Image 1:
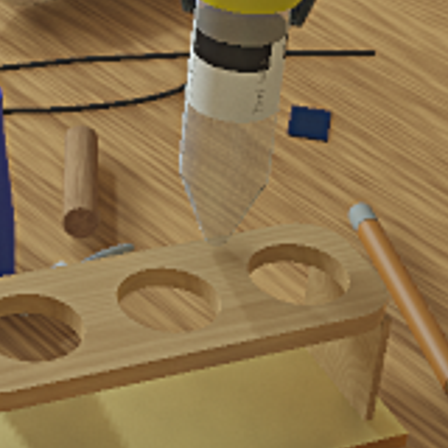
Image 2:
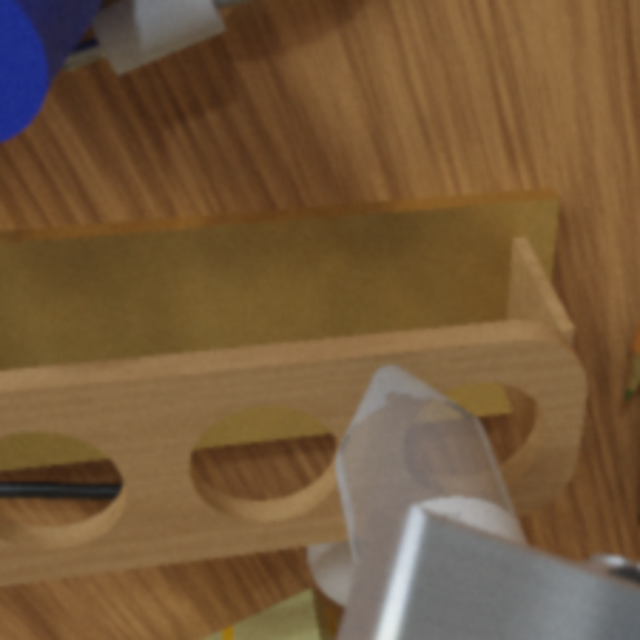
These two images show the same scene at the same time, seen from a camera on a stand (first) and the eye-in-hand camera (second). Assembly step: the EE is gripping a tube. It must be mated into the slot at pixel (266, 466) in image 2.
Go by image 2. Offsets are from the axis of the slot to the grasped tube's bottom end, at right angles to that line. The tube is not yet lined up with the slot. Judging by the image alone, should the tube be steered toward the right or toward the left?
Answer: Toward the left
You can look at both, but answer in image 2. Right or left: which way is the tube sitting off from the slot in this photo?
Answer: right
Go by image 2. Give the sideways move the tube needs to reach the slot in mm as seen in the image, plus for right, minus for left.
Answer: -27.9 mm
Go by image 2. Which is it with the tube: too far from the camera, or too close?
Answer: Too close to the camera, 17.5 mm.
